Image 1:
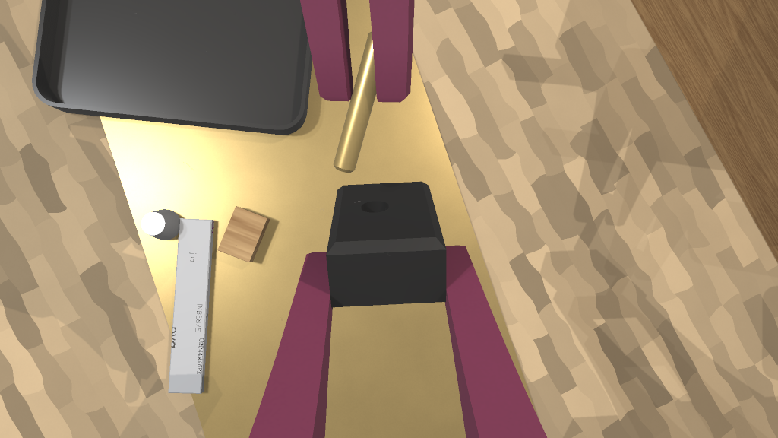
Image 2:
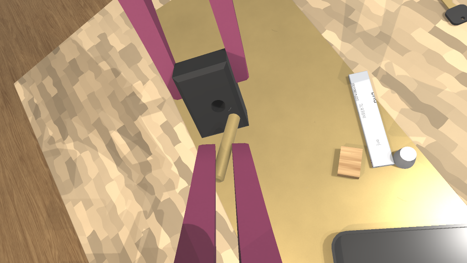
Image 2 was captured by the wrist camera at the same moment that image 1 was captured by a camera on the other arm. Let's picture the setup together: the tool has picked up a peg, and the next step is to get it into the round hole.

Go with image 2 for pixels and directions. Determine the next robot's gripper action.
Swing the peg's rear end 16° right and 15° towards the camera, pivoting on its tip. Move the peg 7.6 mm left and 0.7 mm away from the camera. Then guide it straight in.
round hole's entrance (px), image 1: (375, 206)
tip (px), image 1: (343, 170)
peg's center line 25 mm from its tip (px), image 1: (370, 71)
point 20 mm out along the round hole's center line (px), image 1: (370, 130)
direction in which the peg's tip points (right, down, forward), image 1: [-0.28, 0.93, 0.24]
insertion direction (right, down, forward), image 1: [0.04, 0.91, 0.42]
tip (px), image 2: (234, 116)
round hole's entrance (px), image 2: (218, 106)
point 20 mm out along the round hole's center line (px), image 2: (219, 132)
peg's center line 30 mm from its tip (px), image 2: (219, 171)
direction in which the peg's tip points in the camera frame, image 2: [0.22, -0.80, 0.56]
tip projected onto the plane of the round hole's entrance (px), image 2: (233, 104)
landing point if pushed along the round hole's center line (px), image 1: (346, 206)
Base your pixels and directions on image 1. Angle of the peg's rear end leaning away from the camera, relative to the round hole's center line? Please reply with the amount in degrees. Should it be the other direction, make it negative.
9
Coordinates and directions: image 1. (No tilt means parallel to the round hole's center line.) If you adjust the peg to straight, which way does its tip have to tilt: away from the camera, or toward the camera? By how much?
Away from the camera, 9 degrees
